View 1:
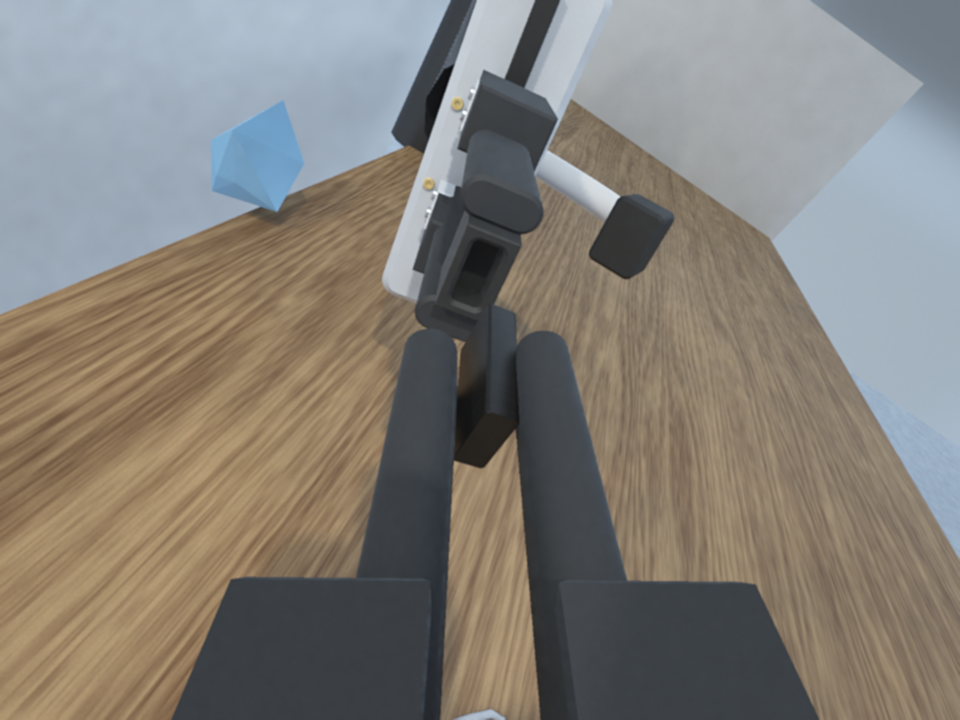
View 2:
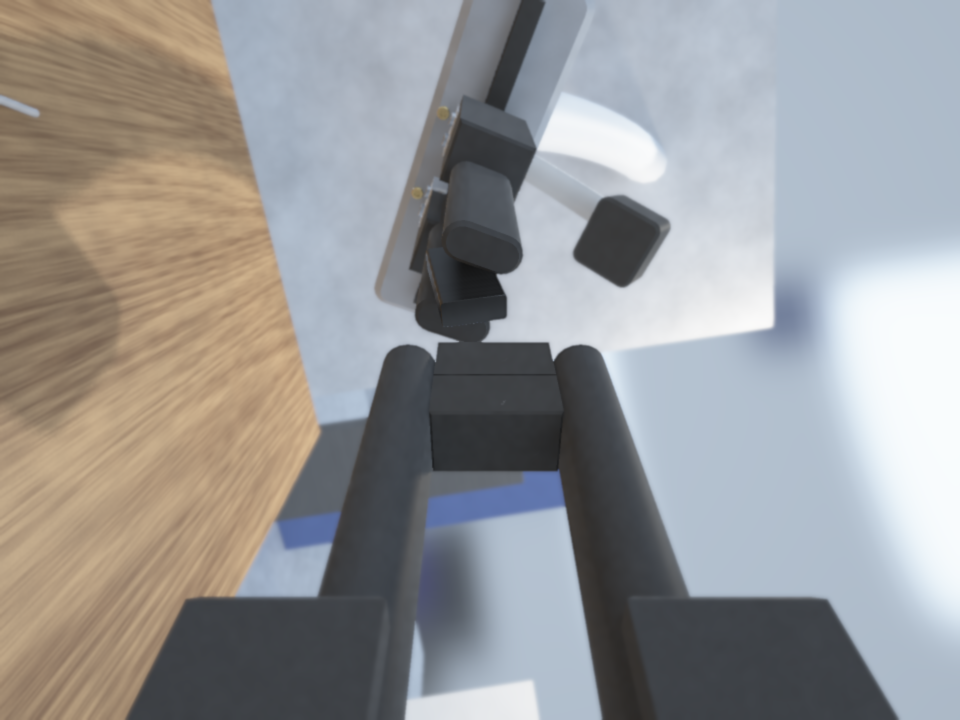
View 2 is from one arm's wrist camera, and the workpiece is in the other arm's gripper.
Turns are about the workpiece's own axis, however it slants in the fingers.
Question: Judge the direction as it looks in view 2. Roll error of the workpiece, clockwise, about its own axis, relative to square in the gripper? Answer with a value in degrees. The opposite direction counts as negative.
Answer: -23

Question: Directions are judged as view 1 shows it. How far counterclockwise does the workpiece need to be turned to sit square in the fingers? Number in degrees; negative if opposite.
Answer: +23

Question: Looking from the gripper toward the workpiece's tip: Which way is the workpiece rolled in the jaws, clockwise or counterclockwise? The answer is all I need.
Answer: clockwise

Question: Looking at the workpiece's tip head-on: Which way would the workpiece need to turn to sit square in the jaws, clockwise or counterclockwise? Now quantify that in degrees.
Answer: 23 degrees clockwise
